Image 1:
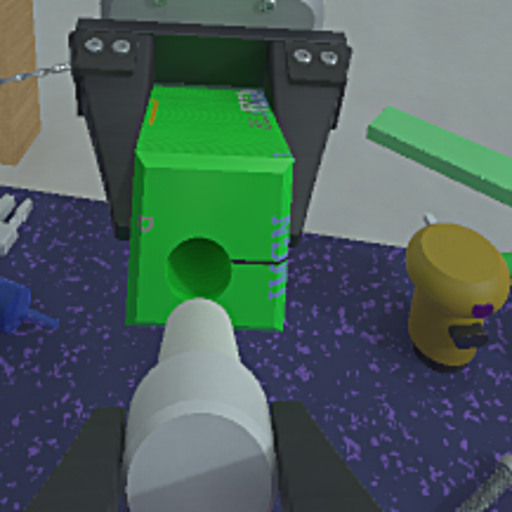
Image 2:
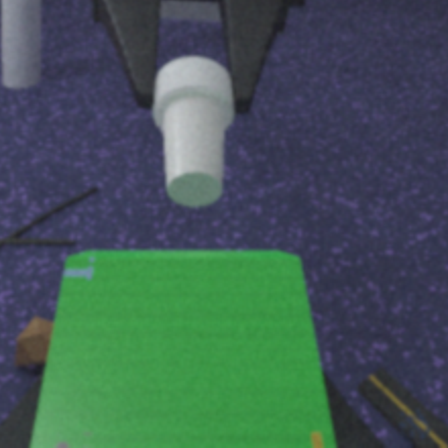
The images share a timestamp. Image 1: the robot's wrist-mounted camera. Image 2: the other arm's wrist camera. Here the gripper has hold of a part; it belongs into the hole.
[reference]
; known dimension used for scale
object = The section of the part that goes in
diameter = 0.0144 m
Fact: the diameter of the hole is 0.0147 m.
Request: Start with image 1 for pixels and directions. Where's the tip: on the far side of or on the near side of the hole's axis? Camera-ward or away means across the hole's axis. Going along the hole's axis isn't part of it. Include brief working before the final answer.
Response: Image 1: tip at (198, 332), hole at (198, 270)
Image 2: tip at (194, 189), hole at (195, 326)
Let g be the gap along the axis, d the offset away from image 1's camera, and s the offset to the right in image 1
s ≈ -0.1 mm
In image 1 it looks 9.7 mm out along the axis: 0.47 g + 0.88 d = 9.7
In image 2 it looks 24.6 mm out along the axis: 0.9 g - 0.44 d + 0.04 s = 24.6
Solving: g = 26.0 mm, d = -2.8 mm
Answer: near side
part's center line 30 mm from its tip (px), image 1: (199, 470)
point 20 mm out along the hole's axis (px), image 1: (199, 326)
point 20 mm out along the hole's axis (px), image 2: (193, 222)
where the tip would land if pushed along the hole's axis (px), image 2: (197, 317)
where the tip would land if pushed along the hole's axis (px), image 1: (197, 258)

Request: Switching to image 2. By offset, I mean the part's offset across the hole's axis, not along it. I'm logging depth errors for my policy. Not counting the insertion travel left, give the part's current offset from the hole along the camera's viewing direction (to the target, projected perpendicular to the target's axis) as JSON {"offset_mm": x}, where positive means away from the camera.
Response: {"offset_mm": -2.7}
